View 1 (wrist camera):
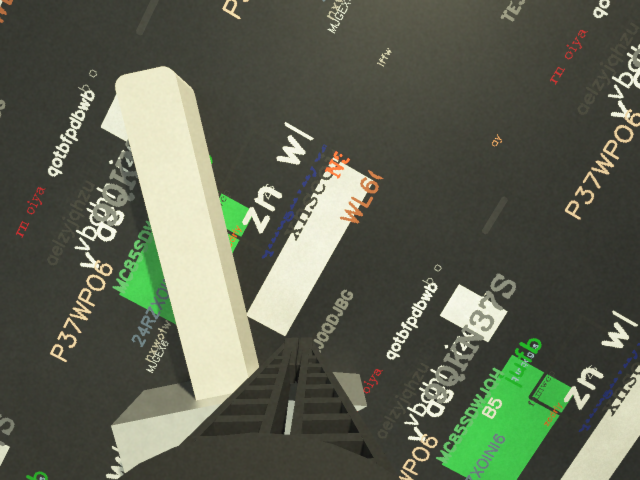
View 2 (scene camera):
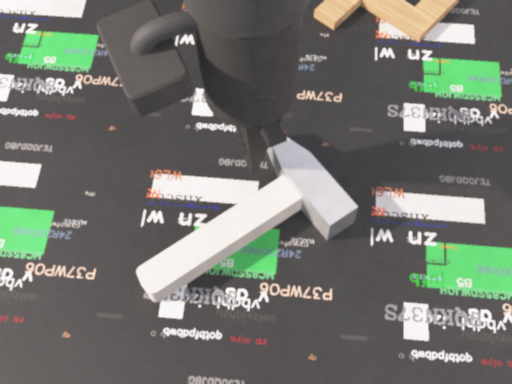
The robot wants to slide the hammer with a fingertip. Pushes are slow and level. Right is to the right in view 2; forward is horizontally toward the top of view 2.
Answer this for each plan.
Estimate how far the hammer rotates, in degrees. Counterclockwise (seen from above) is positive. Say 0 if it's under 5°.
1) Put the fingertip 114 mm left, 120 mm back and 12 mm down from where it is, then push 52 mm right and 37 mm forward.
0
